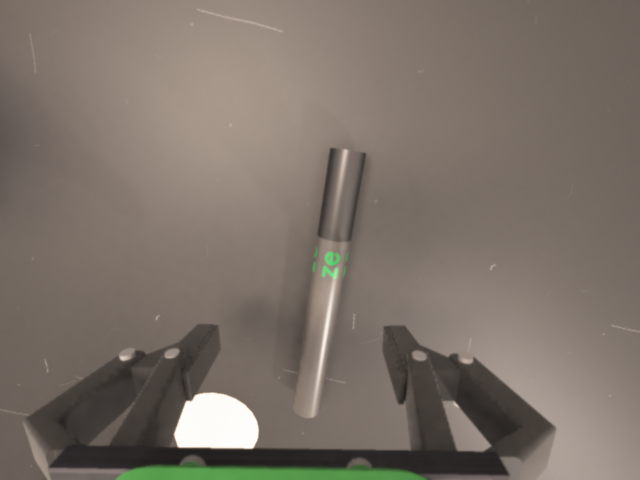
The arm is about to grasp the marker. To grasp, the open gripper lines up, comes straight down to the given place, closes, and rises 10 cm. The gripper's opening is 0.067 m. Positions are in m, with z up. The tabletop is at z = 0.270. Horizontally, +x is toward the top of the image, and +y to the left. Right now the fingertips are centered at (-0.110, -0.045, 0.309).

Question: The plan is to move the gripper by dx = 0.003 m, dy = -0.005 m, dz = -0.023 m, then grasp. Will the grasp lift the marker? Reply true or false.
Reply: false

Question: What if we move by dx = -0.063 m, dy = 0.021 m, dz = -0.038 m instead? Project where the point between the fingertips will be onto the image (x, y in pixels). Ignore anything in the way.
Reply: (272, 393)

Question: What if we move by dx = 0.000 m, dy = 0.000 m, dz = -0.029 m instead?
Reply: (305, 303)
